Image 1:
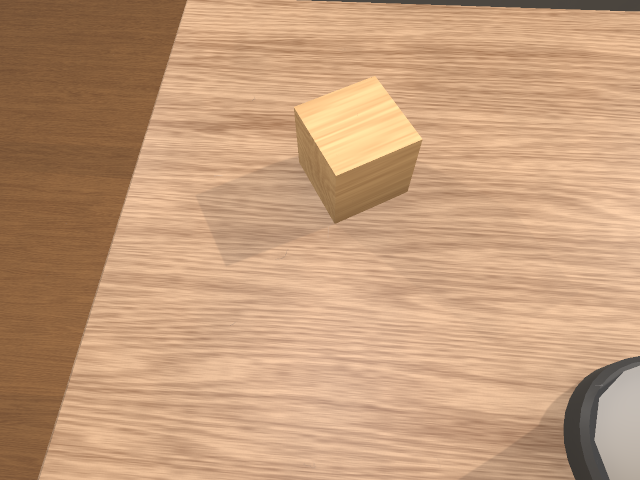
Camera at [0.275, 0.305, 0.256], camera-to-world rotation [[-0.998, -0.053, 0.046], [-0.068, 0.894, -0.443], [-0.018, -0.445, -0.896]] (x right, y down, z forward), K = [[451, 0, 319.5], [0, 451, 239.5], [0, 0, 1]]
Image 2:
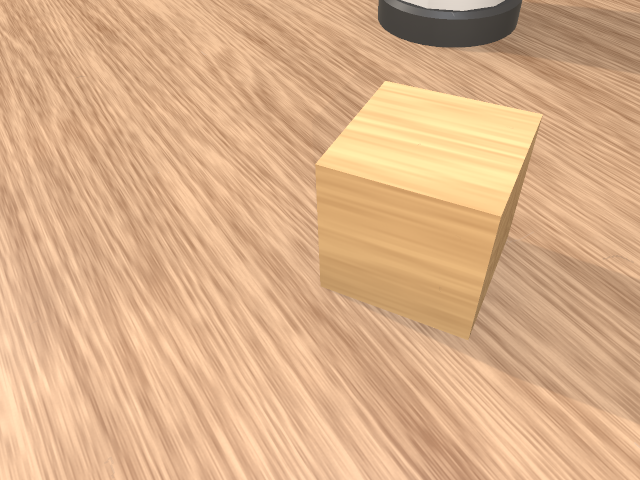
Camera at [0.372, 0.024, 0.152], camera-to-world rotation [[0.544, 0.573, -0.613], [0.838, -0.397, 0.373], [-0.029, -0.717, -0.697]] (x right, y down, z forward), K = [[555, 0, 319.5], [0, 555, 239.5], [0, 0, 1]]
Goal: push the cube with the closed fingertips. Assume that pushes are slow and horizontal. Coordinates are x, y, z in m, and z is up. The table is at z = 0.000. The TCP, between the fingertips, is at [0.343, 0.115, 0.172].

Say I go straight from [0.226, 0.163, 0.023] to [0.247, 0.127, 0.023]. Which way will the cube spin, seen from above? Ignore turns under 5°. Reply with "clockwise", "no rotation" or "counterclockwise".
counterclockwise
